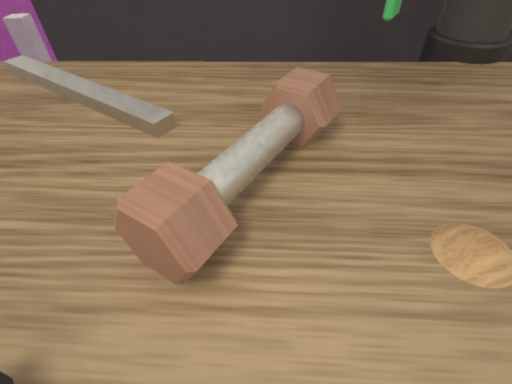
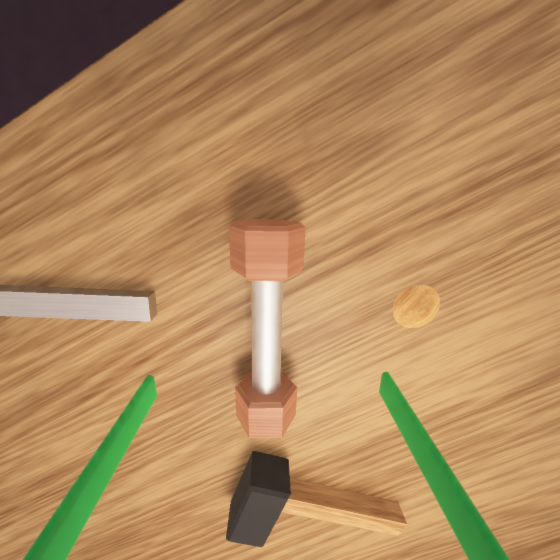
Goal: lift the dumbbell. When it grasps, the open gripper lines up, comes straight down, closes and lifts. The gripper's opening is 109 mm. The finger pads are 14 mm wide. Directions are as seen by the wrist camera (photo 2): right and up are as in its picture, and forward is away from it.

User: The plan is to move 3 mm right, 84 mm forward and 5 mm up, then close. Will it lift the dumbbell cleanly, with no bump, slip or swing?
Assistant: Yes.
